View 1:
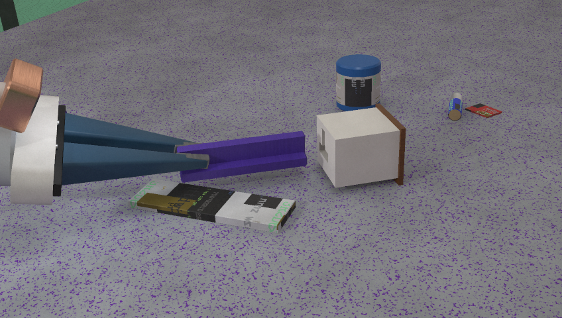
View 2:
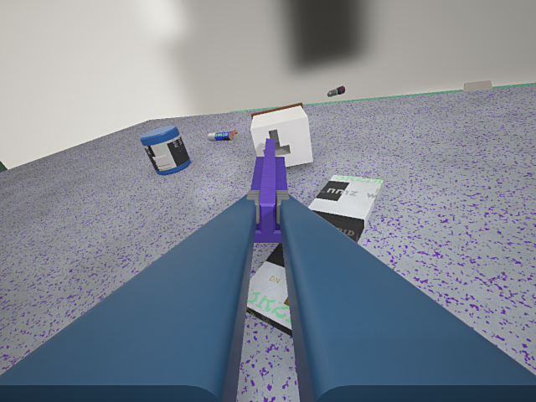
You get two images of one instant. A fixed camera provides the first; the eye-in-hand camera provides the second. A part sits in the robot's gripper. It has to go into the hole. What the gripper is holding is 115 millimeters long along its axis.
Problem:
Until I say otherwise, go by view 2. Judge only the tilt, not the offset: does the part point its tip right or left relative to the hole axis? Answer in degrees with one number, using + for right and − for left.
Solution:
1
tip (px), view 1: x=304, y=145
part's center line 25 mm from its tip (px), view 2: x=270, y=162
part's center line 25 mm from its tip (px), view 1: x=277, y=148
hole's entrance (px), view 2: x=275, y=143
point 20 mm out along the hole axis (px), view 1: x=302, y=146
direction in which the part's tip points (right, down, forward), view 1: [0.98, -0.13, 0.17]
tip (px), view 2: x=270, y=152
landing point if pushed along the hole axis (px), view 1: x=321, y=142
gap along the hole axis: 17 mm
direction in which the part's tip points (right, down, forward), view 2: [0.02, -0.53, 0.85]
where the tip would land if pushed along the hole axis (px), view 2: x=270, y=146
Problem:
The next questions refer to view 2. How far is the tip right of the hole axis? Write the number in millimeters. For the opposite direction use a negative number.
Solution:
-5
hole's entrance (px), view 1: x=323, y=143
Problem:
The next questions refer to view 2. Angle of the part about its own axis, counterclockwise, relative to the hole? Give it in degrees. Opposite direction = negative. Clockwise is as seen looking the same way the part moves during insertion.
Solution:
-12
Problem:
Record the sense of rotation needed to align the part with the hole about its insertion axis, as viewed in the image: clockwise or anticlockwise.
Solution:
anticlockwise
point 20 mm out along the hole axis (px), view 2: x=275, y=150
